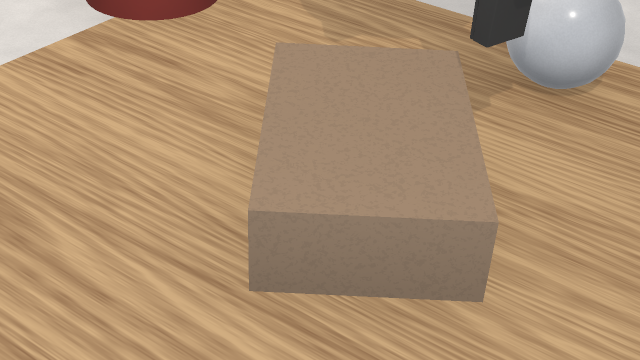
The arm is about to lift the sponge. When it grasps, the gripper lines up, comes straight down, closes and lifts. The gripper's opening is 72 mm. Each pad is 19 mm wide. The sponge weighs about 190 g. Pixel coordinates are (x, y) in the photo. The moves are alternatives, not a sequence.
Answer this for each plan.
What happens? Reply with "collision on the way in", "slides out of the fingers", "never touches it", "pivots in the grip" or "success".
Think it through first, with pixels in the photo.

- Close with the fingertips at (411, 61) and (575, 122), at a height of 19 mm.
Way in: clear.
The fingers overlap it by 11 mm from their tips.
They meet a corner or a slope.
That's too steep for friction to hold.
Answer: slides out of the fingers

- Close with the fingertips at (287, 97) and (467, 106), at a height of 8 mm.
Way in: a finger hits the sponge at (284, 57).
Answer: collision on the way in
